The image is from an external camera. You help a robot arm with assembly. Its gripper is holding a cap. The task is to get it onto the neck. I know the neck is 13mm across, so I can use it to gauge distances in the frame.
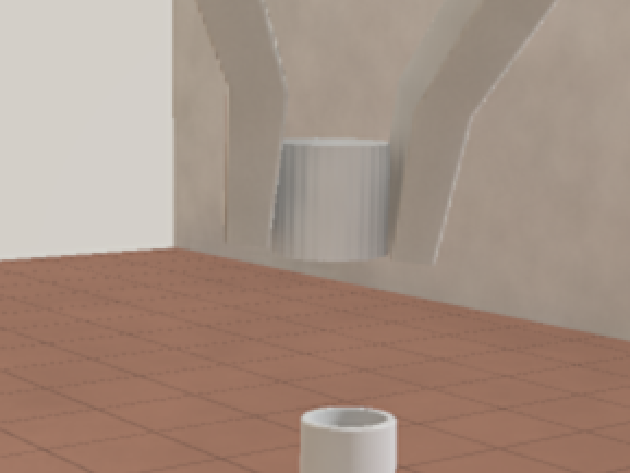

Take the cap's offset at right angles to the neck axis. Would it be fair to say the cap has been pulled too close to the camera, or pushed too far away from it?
pushed

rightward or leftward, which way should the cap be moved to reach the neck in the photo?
rightward

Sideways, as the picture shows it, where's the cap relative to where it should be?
Too far left
